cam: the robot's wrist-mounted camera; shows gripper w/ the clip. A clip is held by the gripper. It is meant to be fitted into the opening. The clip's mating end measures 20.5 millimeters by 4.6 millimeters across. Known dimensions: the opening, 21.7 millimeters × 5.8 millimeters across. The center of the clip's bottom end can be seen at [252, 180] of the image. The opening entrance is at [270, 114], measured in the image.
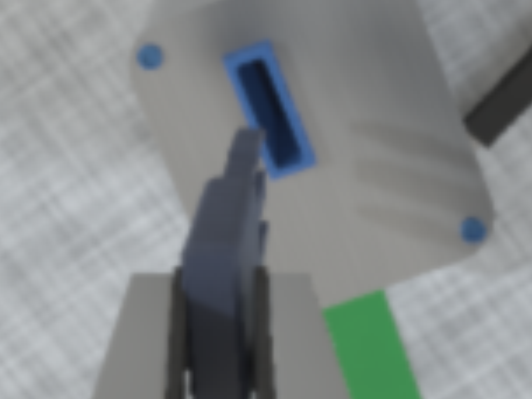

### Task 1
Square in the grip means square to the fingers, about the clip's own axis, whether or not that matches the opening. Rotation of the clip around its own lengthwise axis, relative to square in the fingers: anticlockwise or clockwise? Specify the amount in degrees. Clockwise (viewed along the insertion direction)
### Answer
3° anticlockwise
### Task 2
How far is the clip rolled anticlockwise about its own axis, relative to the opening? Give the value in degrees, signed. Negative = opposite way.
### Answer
-18
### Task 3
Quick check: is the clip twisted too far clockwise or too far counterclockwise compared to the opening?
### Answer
clockwise
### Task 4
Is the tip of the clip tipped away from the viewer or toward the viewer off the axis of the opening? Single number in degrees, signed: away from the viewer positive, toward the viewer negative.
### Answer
1
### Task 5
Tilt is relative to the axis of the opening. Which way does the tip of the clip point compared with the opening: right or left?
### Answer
Right
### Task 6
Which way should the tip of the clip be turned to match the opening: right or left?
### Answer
Left
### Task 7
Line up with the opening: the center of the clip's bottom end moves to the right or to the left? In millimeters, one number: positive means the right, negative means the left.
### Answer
2.9
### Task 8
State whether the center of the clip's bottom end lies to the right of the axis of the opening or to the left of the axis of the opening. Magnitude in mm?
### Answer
2.9 mm left
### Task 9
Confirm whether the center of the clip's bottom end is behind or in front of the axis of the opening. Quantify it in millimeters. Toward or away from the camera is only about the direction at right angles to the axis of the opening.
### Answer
5.2 mm behind
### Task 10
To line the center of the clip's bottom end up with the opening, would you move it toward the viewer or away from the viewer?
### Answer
Toward
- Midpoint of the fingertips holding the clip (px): [220, 318]
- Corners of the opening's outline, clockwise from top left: [233, 66], [263, 56], [305, 161], [276, 171]
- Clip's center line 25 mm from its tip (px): [236, 246]
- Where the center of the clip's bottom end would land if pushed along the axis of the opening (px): [253, 140]
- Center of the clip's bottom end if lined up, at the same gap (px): [270, 151]
